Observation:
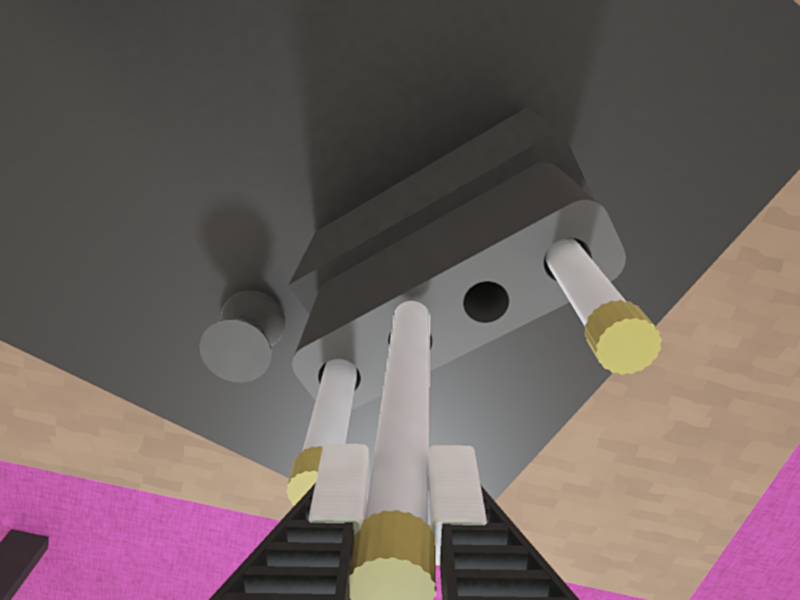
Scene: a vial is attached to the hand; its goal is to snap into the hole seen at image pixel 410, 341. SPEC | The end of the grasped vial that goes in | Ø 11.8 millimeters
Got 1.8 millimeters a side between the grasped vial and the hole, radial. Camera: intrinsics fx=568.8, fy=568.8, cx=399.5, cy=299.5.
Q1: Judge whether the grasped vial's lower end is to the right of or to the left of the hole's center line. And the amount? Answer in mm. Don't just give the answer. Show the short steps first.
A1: Tip at (411, 316), hole at (410, 341)
Gap along the axis ≈ 5.2 mm
Pushed straight in, it lands at (411, 309)
Its miss has a component of 1.5 px to the right
Scale that way ≈ 2.94 px/mm
Offset = 1.5 / 2.94 = 0.5 mm
Answer: 0.5 mm right
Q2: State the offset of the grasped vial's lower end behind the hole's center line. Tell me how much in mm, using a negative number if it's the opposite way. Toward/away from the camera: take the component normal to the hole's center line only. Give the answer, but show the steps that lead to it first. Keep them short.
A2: Tip at (411, 316), hole at (410, 341)
Gap along the axis ≈ 5.2 mm
Pushed straight in, it lands at (411, 309)
Its miss has a component of 31.9 px toward the viewer
Scale that way ≈ 2.62 px/mm
Offset = 31.9 / 2.62 = 12.2 mm
Answer: -12.2
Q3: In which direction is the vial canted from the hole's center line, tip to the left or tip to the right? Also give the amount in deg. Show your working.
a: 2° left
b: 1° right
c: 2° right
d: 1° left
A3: Tip at (411, 316)
50 mm back along its center line: (405, 404)
If it were straight, that would be at (411, 404)
The difference has a component of 6.4 px to the left
At about 4.03 px/mm, that's 6.4 / 4.03 = 1.6 mm
Its back end leans asin(1.6 / 50) = 2° that way, so its tip points to the right
Answer: c
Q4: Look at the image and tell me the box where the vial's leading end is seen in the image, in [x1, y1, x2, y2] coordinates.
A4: [395, 301, 427, 330]
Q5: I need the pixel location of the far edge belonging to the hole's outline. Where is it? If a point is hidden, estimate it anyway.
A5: (410, 360)
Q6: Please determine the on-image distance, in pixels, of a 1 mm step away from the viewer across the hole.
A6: 2.6
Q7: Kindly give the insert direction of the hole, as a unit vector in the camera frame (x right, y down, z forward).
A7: [0.02, -0.41, 0.91]
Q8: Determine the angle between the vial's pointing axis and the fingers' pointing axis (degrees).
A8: 3
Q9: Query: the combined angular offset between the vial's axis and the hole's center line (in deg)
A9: 2
